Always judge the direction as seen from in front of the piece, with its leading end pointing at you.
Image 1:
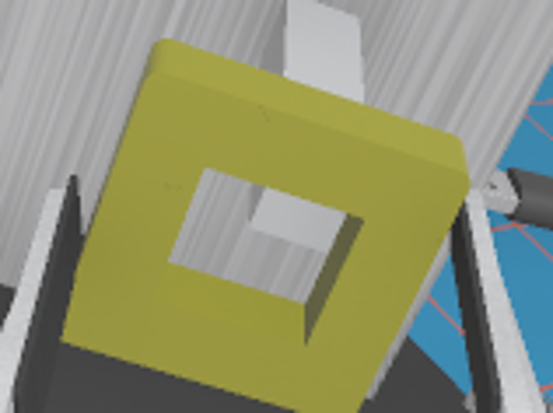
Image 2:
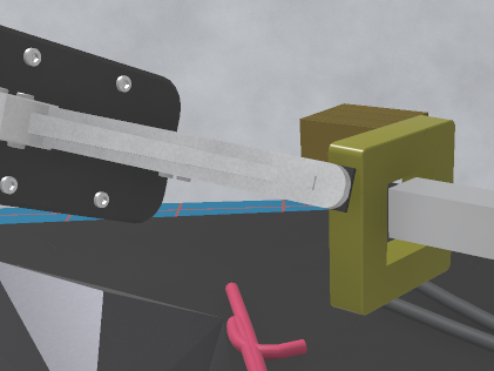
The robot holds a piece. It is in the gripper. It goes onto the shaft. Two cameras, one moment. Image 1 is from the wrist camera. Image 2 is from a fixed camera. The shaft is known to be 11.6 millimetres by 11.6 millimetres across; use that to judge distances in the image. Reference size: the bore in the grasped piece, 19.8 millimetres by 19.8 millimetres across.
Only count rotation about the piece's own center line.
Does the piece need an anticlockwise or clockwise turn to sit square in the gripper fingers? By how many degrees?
20.7° clockwise
